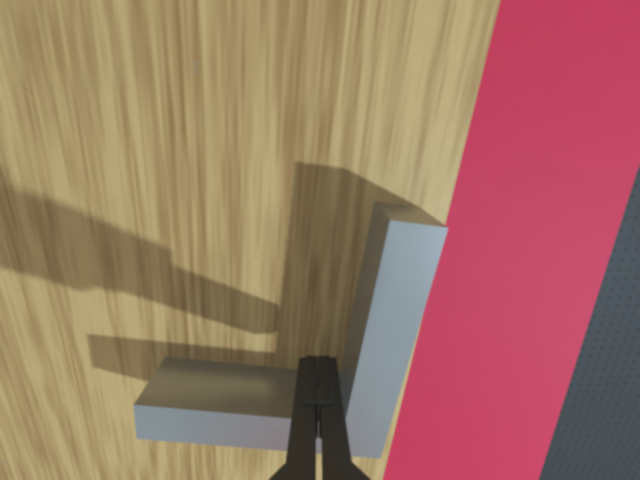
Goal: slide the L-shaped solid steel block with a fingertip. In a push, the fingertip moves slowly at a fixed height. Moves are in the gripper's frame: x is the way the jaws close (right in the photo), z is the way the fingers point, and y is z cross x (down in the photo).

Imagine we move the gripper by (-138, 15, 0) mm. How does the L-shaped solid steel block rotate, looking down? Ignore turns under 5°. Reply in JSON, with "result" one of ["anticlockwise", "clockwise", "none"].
{"result": "none"}

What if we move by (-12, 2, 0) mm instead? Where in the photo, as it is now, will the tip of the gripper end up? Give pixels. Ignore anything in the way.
(292, 375)

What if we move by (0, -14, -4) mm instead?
(317, 354)

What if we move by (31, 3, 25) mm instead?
(370, 342)

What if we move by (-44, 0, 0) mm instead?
(228, 373)

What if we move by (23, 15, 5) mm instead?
(361, 386)
